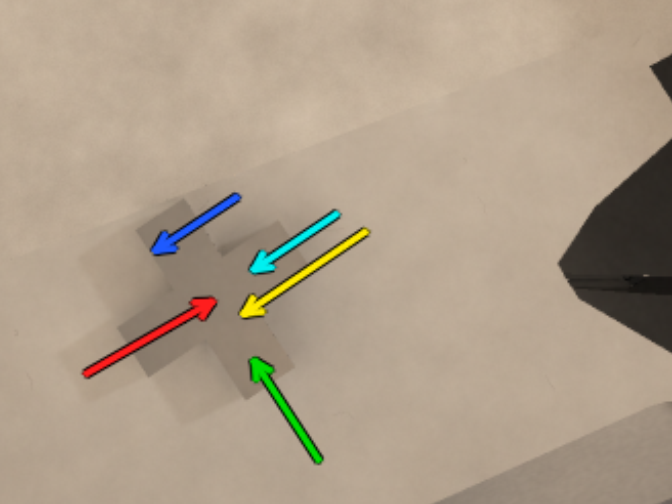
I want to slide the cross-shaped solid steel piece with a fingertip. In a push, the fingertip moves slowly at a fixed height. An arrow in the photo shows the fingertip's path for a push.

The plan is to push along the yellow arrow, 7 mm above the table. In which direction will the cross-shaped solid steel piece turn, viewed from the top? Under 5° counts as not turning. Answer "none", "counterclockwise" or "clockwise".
clockwise
